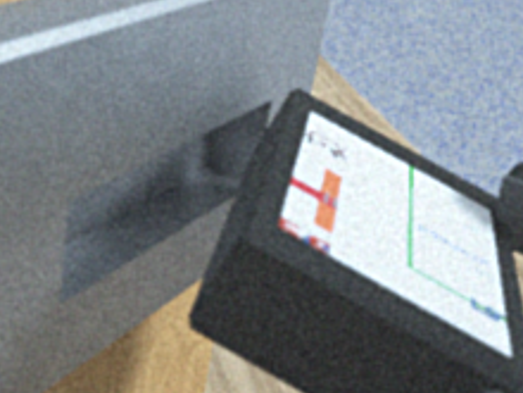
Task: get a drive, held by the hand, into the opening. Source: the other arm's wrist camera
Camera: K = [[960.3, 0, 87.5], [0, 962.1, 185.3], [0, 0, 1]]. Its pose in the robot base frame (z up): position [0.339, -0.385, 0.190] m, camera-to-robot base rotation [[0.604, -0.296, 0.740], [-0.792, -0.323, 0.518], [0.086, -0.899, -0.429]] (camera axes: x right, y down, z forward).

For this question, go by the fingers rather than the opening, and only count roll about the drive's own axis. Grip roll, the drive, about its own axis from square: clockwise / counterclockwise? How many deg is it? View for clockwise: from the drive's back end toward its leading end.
24 deg clockwise
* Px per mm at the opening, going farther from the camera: 2.4
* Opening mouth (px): (178, 190)
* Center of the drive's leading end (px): (246, 187)
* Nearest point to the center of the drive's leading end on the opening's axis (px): (243, 215)
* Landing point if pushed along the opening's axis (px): (179, 162)
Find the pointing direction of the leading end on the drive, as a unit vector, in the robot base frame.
[-0.33, 0.88, 0.34]
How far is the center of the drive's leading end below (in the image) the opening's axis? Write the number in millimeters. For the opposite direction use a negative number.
-4.8
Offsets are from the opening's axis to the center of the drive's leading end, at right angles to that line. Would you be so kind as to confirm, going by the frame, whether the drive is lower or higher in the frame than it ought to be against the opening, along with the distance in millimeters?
Higher, 4.8 mm
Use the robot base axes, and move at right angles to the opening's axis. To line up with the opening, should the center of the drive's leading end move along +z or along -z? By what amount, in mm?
5.8 mm -z
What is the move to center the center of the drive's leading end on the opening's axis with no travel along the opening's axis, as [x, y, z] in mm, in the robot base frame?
[0.9, 0.0, -5.8]
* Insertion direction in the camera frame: [-0.79, -0.32, 0.52]
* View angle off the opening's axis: 64 deg
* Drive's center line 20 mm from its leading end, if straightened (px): (353, 226)
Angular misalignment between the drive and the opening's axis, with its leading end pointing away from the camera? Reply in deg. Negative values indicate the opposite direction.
-27
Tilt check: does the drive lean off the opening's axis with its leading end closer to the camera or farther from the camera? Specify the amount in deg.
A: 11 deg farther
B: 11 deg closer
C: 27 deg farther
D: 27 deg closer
D
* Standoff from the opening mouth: 13.7 mm
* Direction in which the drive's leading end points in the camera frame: [-0.87, -0.49, 0.07]
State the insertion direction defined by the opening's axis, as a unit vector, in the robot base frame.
[0.00, 1.00, 0.00]
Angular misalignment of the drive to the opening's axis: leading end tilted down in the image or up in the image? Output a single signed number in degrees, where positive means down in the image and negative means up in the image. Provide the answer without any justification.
-9
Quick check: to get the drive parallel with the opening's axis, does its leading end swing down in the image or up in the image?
Down
